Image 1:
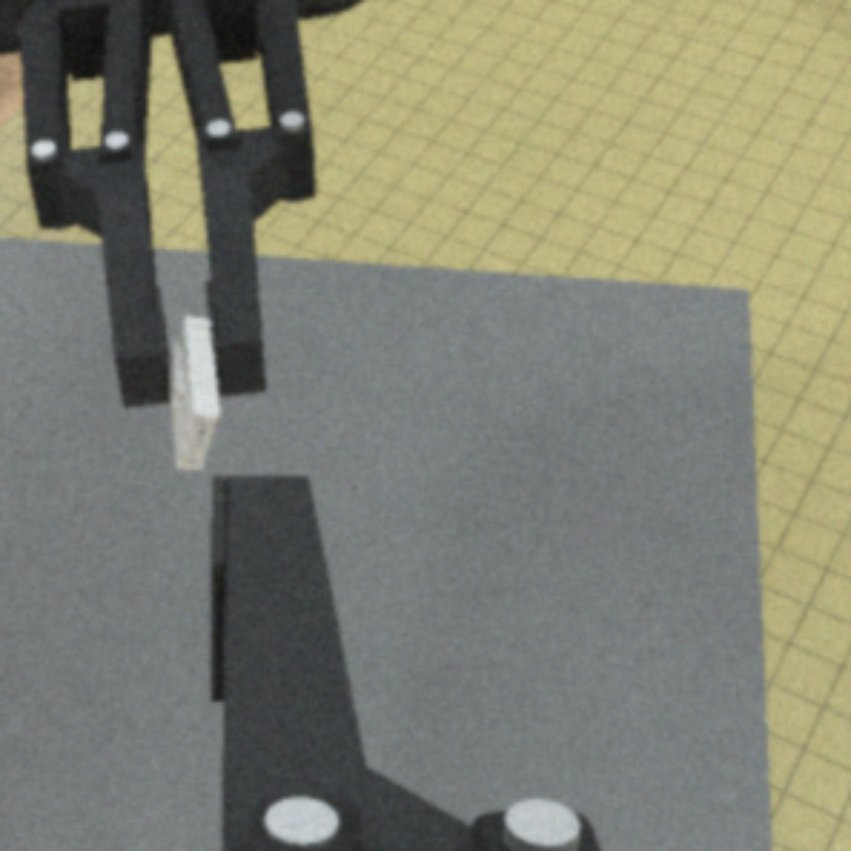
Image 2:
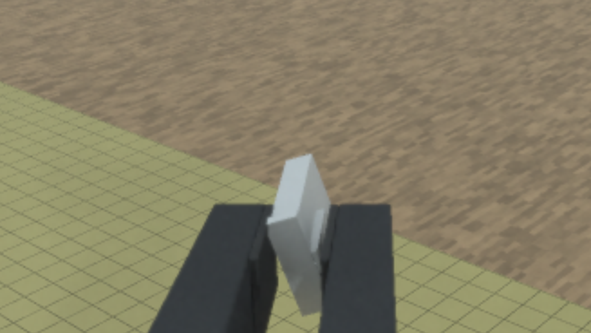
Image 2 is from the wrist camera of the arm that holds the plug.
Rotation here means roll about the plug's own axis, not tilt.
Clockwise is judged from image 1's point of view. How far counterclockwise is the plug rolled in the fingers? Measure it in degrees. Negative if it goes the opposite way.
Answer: -17

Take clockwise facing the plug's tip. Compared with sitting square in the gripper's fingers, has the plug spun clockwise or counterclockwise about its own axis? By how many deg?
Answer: 17° clockwise

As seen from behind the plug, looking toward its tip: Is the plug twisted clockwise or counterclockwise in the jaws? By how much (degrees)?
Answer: 17° counterclockwise

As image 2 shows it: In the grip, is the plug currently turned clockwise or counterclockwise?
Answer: Counterclockwise
